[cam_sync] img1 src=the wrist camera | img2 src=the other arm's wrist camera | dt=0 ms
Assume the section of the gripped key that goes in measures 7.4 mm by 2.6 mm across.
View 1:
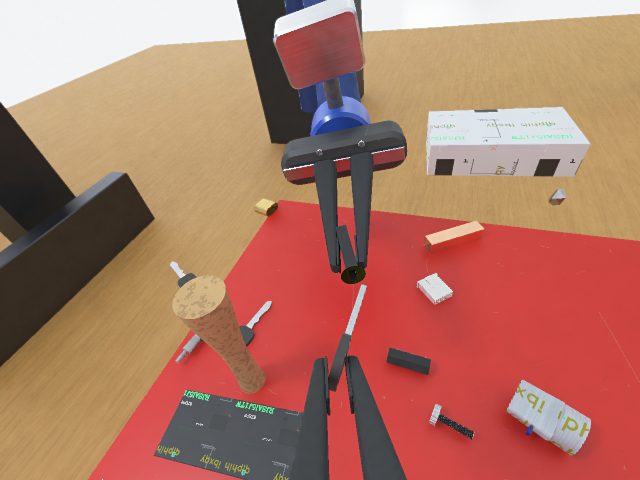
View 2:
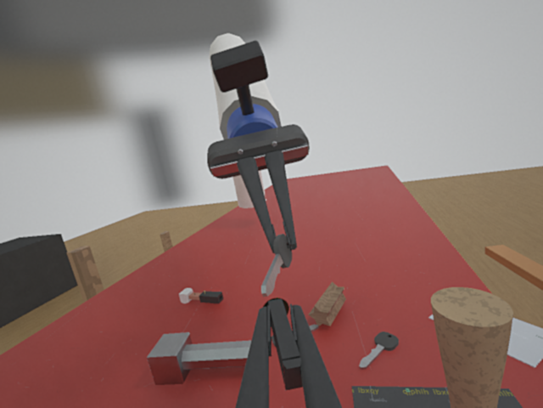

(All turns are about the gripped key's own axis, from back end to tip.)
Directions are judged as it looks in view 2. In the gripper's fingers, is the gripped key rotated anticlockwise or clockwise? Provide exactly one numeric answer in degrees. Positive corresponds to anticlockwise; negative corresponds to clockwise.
+9
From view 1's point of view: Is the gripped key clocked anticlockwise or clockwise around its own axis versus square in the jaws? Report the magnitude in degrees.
clockwise, 9 degrees
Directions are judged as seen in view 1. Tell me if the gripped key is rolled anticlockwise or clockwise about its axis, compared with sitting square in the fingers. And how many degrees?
clockwise, 9 degrees
